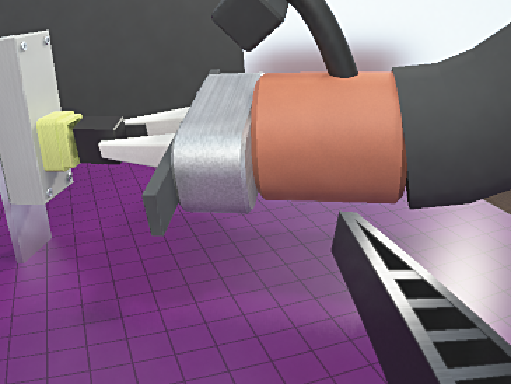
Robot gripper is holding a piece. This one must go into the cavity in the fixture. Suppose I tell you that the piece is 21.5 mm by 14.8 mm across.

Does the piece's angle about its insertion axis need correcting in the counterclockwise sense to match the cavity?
No.
